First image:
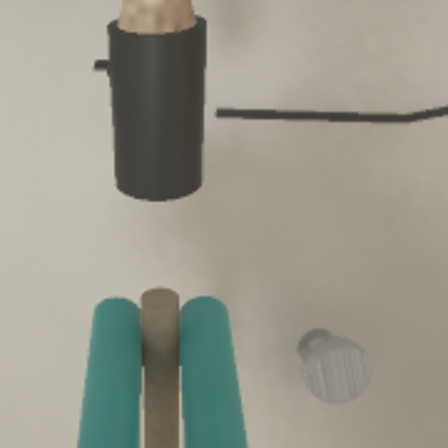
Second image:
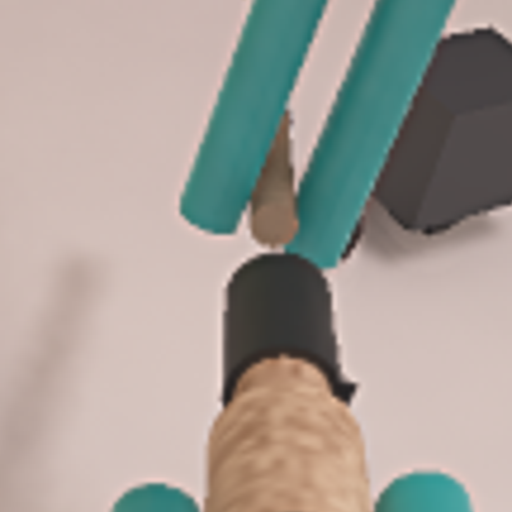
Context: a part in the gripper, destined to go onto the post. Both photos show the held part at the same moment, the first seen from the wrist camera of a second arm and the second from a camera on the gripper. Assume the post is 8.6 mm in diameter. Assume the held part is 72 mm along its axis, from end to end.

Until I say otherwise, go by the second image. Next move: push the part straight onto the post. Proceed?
Yes. It's lined up and straight, so guide it straight on.
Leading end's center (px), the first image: [158, 182]
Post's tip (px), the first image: [160, 298]
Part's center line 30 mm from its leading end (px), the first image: [156, 27]
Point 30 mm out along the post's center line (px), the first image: [158, 173]
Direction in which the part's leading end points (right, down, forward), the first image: [0.06, 0.84, 0.54]
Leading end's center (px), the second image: [277, 299]
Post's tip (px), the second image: [273, 225]
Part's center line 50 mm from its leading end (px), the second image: [286, 478]
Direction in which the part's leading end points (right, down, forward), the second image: [0.06, -0.54, 0.84]
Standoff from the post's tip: 28.2 mm
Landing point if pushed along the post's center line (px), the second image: [273, 225]
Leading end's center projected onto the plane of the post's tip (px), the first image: [160, 298]
